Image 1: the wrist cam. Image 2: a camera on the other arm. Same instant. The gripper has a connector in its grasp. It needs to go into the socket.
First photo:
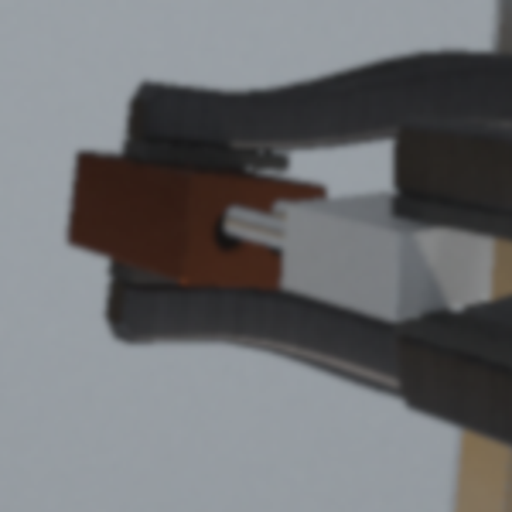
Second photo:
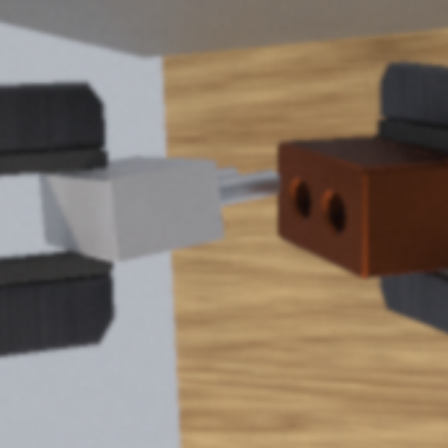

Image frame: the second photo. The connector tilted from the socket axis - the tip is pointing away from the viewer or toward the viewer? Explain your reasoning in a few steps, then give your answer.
If it were straight, the connector would be seen about 63° from end-on
It's seen about 53° from end-on
Its back end leans 63 - 53 = 10° toward the viewer, so its tip points away from the viewer
So: Away
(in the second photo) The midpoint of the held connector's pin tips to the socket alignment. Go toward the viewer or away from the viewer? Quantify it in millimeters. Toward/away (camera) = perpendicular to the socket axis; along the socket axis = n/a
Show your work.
The second photo: tip at x=252, y=180, socket at x=316, y=205
The first photo: tip at x=257, y=217, socket at x=258, y=233
Let g be the gap along the axis, d the offset away from the second photo's camera, and s the offset downward in the second photo
s ≈ -3.8 mm
In the second photo it looks 7.7 mm out along the axis: 0.87 g + 0.5 d + 0.01 s = 7.7
In the first photo it looks -0.4 mm out along the axis: 0.61 g - 0.73 d + 0.29 s = -0.4
Solving: g = 6.4 mm, d = 4.4 mm
So: Toward, 4.4 mm
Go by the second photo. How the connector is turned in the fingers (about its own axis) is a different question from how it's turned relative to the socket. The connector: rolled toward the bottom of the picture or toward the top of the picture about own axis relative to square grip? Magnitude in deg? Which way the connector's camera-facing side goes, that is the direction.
Down, 1°
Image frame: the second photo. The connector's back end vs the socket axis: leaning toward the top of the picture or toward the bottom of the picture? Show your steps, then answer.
Tip at x=252, y=180
20 mm back along its center line: x=119, y=206
If it were straight, that would be at x=105, y=192
The difference has a component of 15.2 px toward the bottom of the picture
At about 8.52 px/mm, that's 15.2 / 8.52 = 1.8 mm
Its back end leans asin(1.8 / 20) = 5° that way, so its tip points toward the top of the picture
So: Down
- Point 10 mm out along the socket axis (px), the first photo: x=310, y=246
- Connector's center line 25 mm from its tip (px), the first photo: x=437, y=264
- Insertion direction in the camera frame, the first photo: [-0.48, 0.02, 0.88]
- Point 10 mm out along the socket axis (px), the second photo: x=245, y=212
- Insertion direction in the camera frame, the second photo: [0.94, 0.00, 0.34]
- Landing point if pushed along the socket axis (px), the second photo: x=295, y=177
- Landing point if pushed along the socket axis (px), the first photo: x=226, y=209
